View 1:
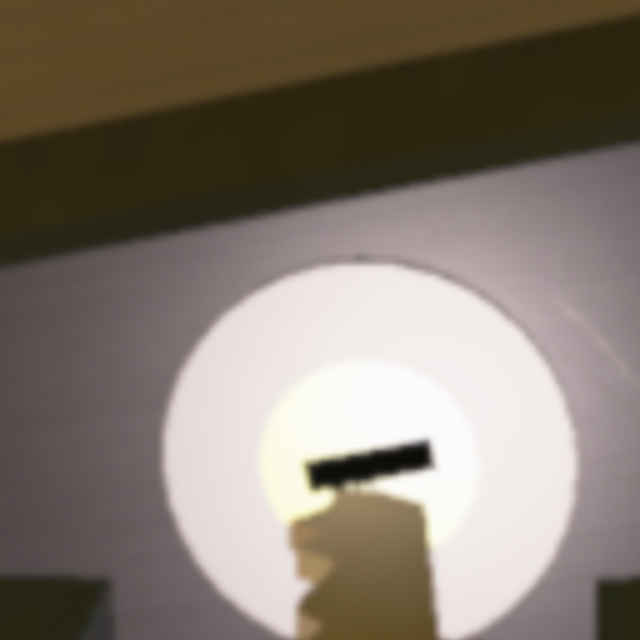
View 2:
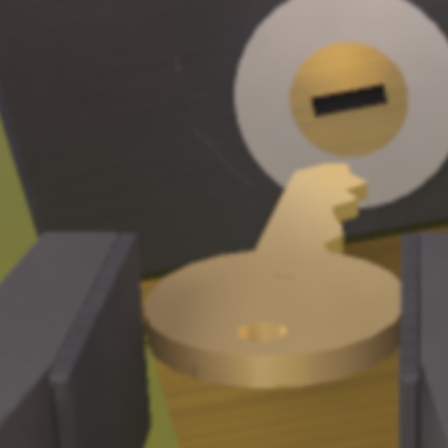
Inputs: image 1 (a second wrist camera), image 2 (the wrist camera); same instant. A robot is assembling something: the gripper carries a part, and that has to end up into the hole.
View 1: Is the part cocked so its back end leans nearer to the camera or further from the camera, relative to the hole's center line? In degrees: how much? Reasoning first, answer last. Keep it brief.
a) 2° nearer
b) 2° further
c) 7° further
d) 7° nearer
Tip at (357, 503)
20 mm back along its center line: (360, 617)
If it were straight, that would be at (325, 623)
The difference has a component of 14.0 px nearer to the camera
At about 17.05 px/mm, that's 14.0 / 17.05 = 0.8 mm
Its back end leans asin(0.8 / 20) = 2° that way, so its tip points further from the camera
Answer: a
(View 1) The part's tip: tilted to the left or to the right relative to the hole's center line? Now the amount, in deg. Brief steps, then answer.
Tip at (357, 503)
20 mm back along its center line: (360, 617)
If it were straight, that would be at (325, 623)
The difference has a component of 31.9 px to the right
At about 18.5 px/mm, that's 31.9 / 18.5 = 1.7 mm
Its back end leans asin(1.7 / 20) = 5° that way, so its tip points to the left
Answer: left, 5°
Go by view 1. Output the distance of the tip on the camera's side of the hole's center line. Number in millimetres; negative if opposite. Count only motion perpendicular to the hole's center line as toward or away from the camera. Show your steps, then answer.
View 1: tip at (357, 503), hole at (370, 465)
View 2: tip at (336, 172), hole at (349, 100)
Let g be the gap along the axis, d the offset away from view 1's camera, and s the offset to the right in view 1
s ≈ -0.2 mm
In view 1 it looks 2.4 mm out along the axis: 0.32 g + 0.95 d = 2.4
In view 2 it looks 8.0 mm out along the axis: 0.27 g - 0.96 d - 0.12 s = 8.0
Solving: g = 17.5 mm, d = -3.4 mm
Answer: 3.4
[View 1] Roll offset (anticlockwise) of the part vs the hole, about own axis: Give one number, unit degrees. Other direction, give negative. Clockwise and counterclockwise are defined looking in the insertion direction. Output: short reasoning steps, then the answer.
Across its tip, its midline runs from (336, 504) to (377, 502)
Matched to the hole, that would run from (337, 507) to (377, 499)
So it's rolled about 11° clockwise
Answer: -11
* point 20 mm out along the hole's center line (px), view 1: (343, 568)
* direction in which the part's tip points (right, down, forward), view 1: [-0.09, -0.38, 0.92]
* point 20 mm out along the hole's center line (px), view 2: (342, 150)
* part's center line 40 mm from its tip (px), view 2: (272, 323)
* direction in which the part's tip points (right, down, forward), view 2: [0.09, -0.41, 0.91]
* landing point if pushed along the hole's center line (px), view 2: (343, 127)
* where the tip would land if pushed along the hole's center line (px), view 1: (379, 417)
